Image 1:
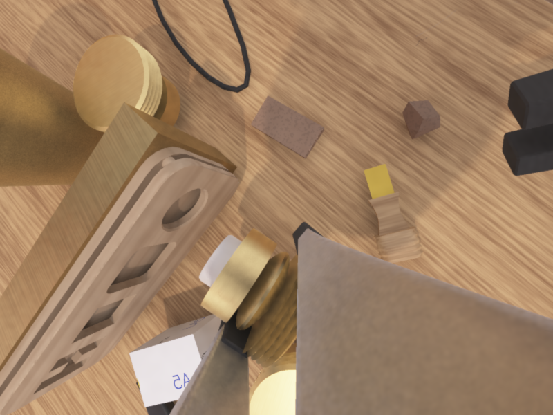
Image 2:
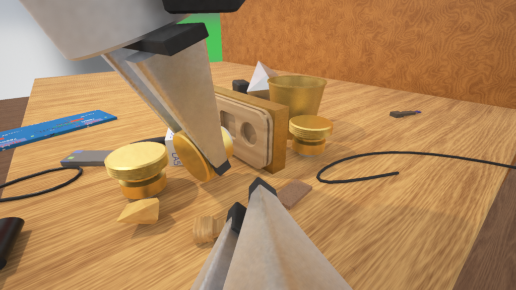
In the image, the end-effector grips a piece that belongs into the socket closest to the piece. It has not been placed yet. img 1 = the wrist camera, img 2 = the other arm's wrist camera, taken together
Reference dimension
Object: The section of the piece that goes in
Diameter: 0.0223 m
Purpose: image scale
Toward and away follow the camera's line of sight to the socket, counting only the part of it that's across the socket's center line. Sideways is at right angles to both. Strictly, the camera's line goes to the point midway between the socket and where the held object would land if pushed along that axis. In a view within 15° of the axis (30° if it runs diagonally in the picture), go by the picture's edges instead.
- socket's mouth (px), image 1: (186, 210)
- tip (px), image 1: (214, 256)
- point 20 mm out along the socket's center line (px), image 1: (216, 240)
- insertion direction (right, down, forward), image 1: [-0.73, -0.65, 0.21]
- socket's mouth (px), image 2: (248, 134)
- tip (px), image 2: (224, 136)
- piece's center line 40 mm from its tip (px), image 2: (189, 159)
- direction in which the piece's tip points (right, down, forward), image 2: [0.67, -0.50, 0.55]
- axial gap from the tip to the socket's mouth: 25 mm
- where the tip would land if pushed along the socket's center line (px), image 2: (245, 129)
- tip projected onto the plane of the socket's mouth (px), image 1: (175, 216)
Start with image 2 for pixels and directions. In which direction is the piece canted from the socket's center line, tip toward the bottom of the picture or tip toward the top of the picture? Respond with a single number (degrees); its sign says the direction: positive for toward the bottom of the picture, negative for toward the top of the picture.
-13
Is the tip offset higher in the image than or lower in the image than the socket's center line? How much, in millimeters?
higher, 5 mm
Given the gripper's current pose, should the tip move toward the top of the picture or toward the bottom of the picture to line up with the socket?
down
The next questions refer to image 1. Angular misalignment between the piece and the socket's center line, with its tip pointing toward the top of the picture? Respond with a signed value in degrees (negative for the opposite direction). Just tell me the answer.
-10
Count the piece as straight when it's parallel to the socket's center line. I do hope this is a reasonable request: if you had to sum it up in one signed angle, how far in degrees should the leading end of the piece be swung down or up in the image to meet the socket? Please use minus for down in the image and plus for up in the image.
+10°
